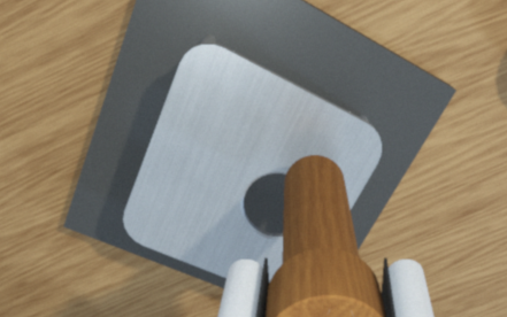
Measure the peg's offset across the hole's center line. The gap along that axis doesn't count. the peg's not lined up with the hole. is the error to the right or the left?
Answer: to the right
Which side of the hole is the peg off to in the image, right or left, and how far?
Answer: Right, 14.0 mm
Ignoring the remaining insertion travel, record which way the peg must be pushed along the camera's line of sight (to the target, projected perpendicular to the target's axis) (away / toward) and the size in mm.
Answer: Away, 13.3 mm
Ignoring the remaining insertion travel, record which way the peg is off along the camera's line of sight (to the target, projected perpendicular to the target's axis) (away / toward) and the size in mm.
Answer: Toward, 13.3 mm
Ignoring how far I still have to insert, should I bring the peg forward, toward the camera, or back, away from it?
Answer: I should bring it back.
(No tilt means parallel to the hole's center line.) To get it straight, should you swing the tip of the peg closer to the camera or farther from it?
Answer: farther
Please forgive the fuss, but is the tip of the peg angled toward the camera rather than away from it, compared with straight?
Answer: Yes
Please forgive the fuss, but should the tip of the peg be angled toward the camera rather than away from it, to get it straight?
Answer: No
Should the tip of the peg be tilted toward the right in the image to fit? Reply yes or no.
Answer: no
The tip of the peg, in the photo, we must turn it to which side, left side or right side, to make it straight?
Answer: left
